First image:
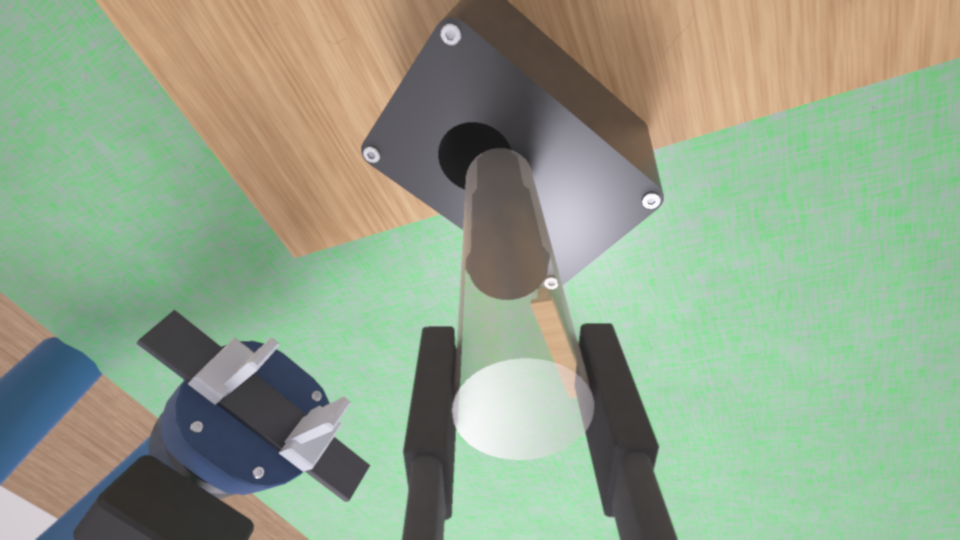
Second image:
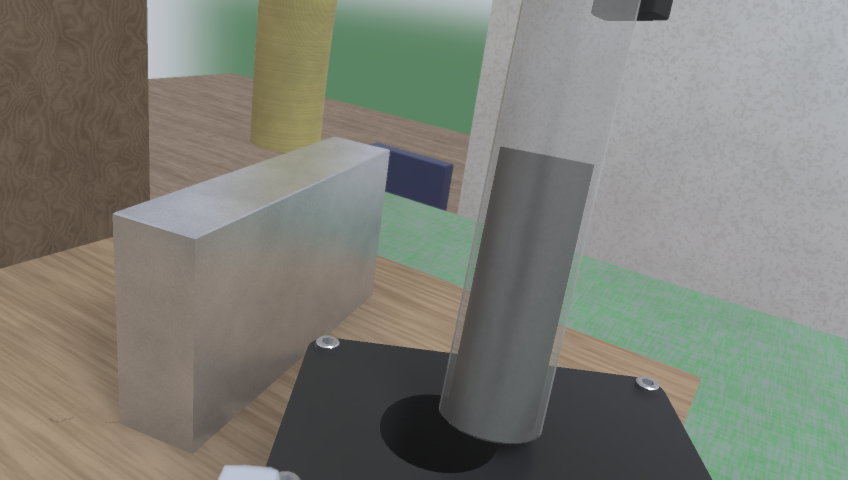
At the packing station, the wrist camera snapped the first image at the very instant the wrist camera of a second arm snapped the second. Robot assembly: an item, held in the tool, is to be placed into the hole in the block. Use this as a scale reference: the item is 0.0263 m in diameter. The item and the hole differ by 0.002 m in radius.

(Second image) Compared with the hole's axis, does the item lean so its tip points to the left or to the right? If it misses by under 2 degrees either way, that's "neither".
neither
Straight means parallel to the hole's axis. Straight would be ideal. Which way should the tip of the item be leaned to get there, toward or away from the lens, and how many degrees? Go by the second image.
Away from the lens, 13°
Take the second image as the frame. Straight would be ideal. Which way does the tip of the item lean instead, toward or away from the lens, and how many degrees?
Toward the lens, 13°
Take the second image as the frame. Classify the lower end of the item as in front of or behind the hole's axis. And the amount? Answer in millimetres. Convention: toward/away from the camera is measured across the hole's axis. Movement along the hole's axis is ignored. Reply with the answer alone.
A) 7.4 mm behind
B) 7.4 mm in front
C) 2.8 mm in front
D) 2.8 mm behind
D
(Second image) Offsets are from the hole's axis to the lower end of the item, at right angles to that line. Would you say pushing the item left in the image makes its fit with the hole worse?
No
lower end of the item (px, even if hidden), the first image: (499, 180)
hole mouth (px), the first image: (475, 158)
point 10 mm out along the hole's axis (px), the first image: (470, 170)
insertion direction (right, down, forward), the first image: [0.16, -0.62, 0.77]
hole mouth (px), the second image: (439, 430)
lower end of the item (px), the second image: (489, 420)
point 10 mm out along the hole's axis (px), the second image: (445, 397)
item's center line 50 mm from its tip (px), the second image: (531, 227)
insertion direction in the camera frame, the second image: [-0.14, 0.92, 0.36]
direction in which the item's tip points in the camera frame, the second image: [-0.19, 0.97, 0.15]
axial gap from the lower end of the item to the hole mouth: 4.1 mm
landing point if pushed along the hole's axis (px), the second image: (486, 433)
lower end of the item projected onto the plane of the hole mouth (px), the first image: (500, 175)
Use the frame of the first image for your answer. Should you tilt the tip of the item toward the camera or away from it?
toward
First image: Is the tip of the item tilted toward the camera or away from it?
away
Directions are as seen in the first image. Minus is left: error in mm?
11.7 mm
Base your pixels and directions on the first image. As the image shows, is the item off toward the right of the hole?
Yes
